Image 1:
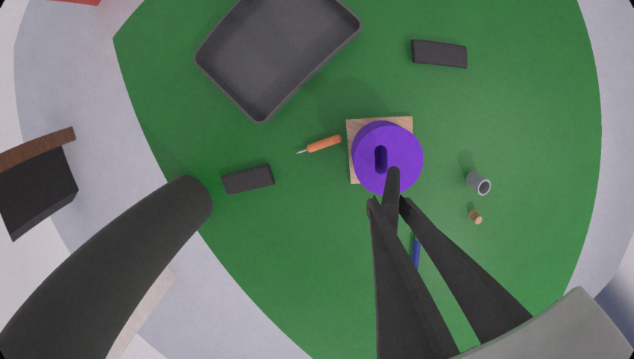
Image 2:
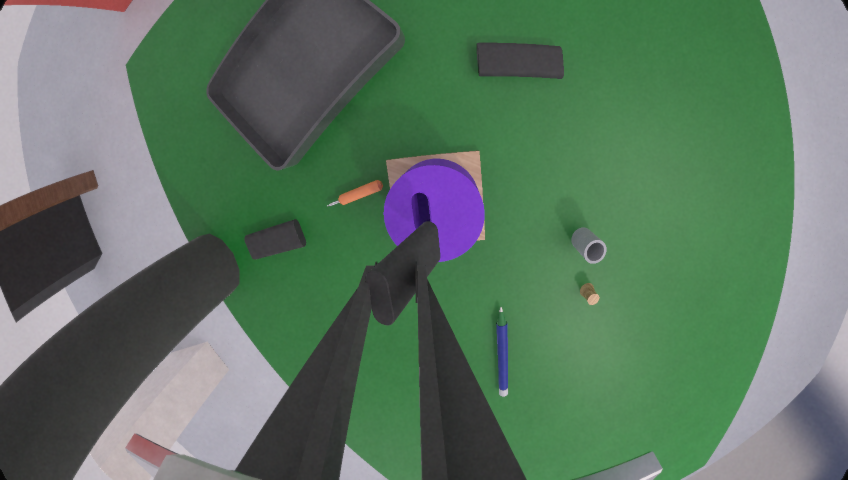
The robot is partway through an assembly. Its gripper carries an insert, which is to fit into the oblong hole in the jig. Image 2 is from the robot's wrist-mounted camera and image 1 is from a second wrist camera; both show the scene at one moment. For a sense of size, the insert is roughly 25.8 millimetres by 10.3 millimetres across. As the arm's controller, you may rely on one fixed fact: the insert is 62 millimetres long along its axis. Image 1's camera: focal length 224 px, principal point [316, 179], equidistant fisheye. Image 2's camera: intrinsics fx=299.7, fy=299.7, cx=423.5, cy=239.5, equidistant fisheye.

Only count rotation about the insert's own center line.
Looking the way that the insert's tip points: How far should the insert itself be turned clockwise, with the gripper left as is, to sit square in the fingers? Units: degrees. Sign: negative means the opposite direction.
7

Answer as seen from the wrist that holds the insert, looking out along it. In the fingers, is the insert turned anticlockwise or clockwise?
anticlockwise
